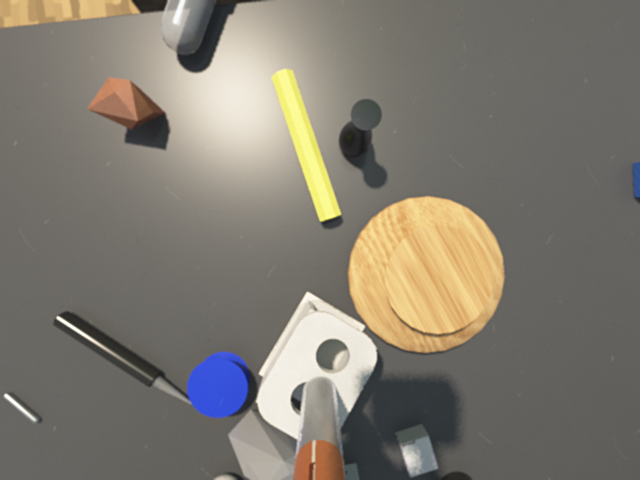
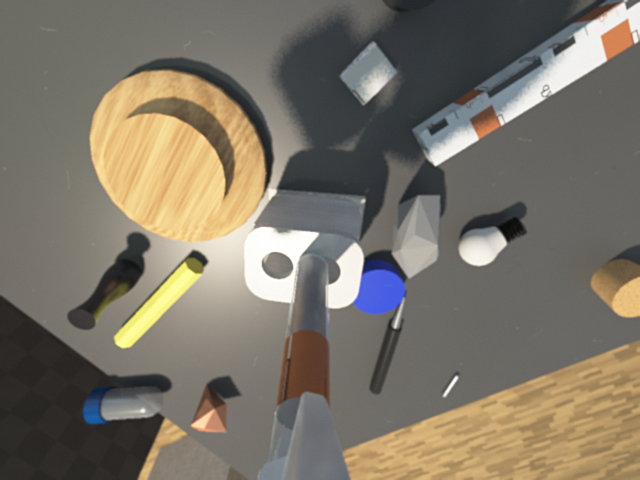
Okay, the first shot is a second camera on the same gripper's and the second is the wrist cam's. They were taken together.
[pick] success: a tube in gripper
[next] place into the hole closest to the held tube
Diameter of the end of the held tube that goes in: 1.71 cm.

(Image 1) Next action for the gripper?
Tilt the tube's rear end 5 degrees right and 3 degrees closer to the camera, pivoting on its tip. Move the tube 7 mm left and 3 mm farther from the camera. Then guide it straight in.

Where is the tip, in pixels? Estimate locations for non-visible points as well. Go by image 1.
(319, 391)

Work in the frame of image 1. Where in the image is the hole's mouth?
(307, 399)

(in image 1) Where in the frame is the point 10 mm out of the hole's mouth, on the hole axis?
(308, 408)

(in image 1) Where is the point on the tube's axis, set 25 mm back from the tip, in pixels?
(319, 417)

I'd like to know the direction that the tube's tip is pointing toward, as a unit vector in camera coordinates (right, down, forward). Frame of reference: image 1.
[0.00, 0.00, 1.00]

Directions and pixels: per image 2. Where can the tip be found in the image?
(312, 265)

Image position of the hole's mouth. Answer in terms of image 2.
(324, 271)

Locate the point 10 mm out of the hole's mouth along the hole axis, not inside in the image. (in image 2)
(322, 281)

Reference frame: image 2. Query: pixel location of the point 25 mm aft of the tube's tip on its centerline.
(310, 295)

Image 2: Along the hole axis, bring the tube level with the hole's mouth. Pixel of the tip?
(312, 265)

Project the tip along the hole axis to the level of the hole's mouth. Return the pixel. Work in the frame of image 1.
(319, 391)
